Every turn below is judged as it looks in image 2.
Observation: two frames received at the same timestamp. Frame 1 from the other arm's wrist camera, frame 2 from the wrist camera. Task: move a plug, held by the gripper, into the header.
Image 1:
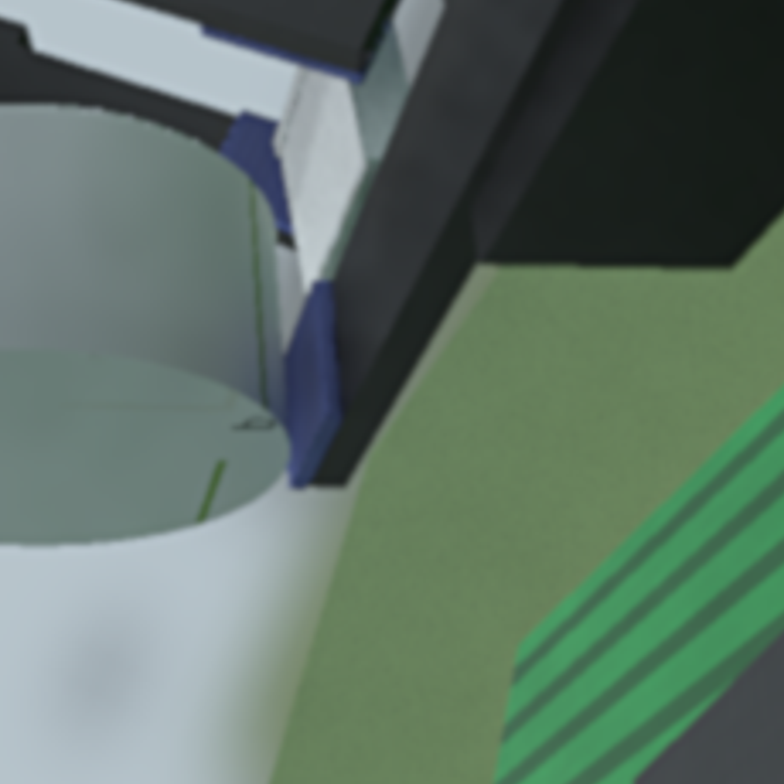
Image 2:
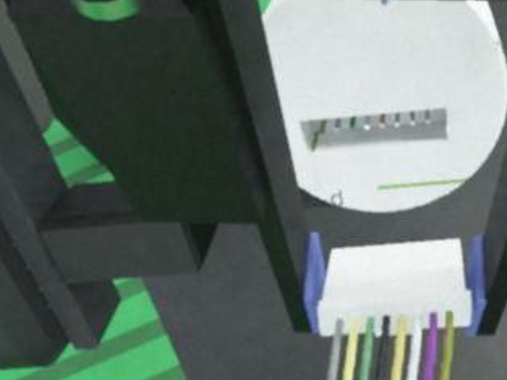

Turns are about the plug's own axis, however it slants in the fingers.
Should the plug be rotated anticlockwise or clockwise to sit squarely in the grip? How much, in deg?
7.1° clockwise
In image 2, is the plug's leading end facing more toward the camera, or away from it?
away
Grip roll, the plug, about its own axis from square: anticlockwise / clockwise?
anticlockwise
